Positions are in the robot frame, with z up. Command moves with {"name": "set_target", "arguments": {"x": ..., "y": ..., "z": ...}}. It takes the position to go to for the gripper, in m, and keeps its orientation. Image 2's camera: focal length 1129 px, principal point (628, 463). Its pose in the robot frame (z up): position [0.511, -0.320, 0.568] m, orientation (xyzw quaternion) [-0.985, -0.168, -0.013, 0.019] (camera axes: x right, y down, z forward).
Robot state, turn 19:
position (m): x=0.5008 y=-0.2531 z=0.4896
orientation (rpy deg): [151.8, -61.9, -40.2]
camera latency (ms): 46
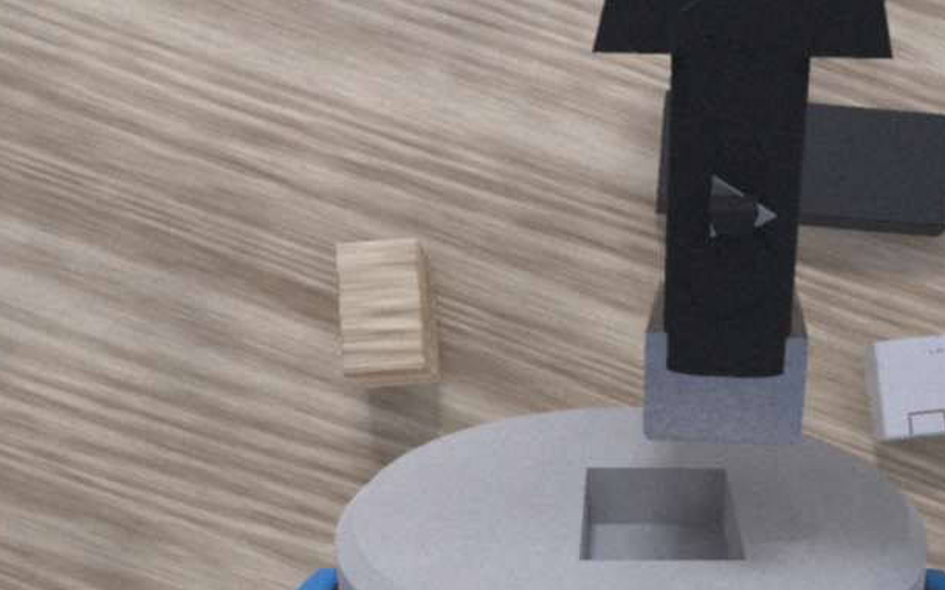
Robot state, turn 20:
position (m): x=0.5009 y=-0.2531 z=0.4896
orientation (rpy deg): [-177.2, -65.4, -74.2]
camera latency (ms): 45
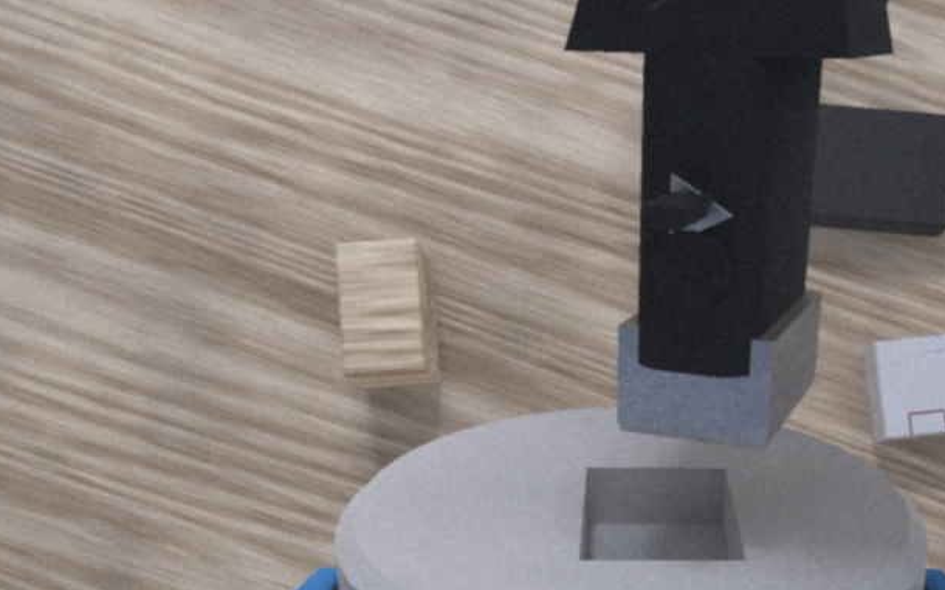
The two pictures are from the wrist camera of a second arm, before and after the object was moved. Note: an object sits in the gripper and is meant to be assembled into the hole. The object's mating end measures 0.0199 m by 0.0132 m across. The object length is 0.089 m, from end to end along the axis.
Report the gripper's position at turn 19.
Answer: x=0.5008 y=-0.2531 z=0.4896
